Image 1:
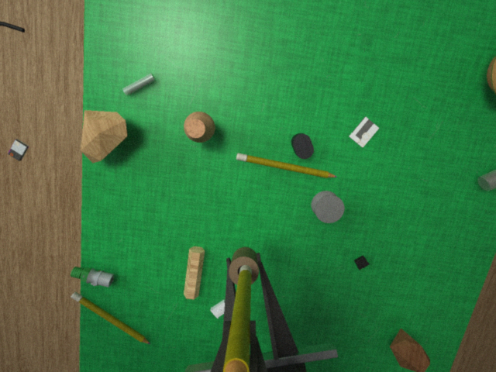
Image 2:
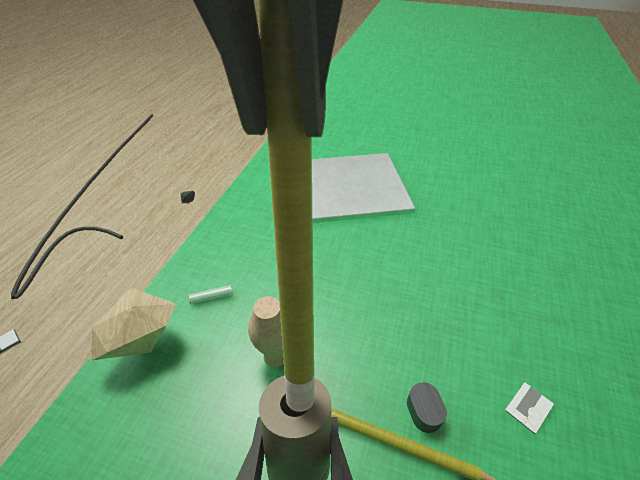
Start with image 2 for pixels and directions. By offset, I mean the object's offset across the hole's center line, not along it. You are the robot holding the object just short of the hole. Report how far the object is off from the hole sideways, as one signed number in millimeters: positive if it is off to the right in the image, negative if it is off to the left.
+1.8 mm
